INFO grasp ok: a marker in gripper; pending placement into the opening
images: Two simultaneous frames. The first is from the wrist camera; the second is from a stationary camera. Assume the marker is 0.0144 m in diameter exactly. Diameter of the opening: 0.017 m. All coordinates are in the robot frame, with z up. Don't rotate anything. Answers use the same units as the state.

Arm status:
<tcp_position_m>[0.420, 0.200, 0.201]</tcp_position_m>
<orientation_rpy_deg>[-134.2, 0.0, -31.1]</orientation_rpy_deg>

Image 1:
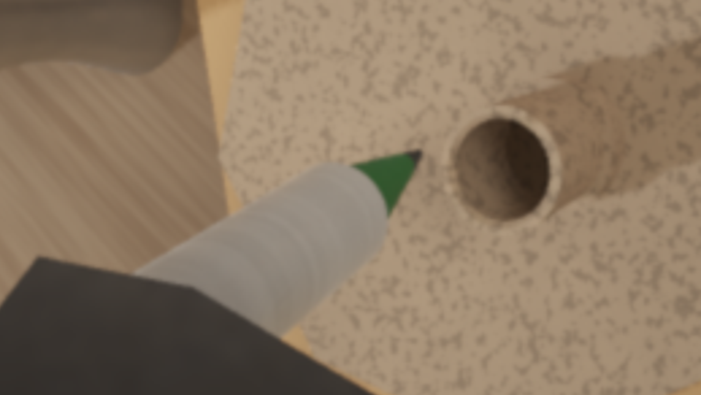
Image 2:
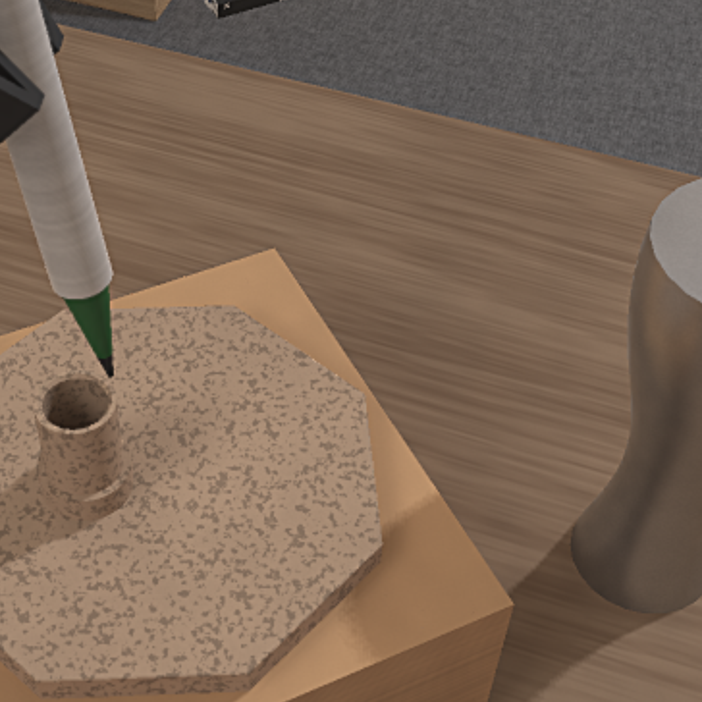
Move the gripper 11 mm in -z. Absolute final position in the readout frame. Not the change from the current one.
[0.420, 0.200, 0.190]
